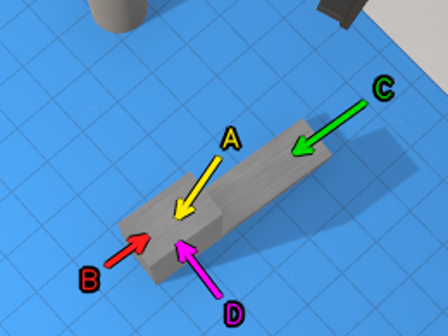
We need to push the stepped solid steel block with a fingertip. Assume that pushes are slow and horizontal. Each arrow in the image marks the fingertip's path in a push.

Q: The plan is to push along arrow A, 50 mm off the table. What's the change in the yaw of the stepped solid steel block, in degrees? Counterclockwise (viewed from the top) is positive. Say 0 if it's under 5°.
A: 14
